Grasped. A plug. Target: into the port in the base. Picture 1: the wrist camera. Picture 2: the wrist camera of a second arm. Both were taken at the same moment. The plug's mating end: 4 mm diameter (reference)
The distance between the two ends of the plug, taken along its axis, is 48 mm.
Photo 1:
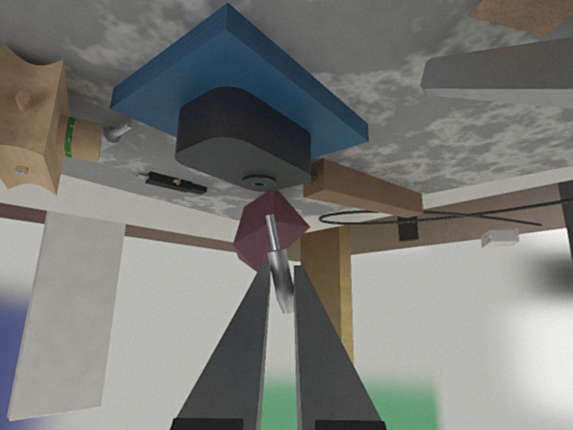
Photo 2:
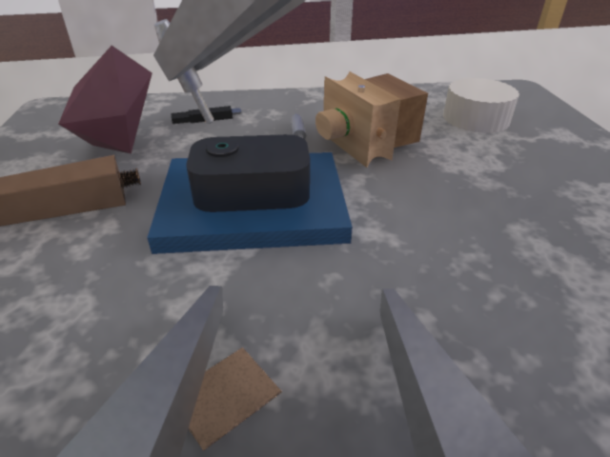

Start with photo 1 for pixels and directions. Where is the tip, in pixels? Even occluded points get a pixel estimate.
(269, 214)
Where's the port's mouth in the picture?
(259, 184)
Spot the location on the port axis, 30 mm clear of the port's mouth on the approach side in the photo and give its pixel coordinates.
(256, 244)
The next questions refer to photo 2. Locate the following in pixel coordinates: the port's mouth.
(221, 145)
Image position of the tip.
(210, 121)
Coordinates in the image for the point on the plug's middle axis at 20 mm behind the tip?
(191, 83)
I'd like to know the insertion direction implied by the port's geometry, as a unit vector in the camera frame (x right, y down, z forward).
[0.00, 0.79, 0.62]
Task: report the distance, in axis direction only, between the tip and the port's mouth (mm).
15
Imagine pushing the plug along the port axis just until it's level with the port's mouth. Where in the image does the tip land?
(214, 149)
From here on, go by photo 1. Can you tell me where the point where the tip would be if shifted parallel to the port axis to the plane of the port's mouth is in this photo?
(270, 184)
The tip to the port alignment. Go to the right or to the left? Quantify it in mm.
5 mm left
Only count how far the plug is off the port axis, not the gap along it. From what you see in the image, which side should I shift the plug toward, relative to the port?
The left
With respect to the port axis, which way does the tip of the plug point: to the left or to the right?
Left
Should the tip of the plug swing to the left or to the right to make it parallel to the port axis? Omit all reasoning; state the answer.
Right
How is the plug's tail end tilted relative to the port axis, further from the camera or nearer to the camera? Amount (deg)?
12° further
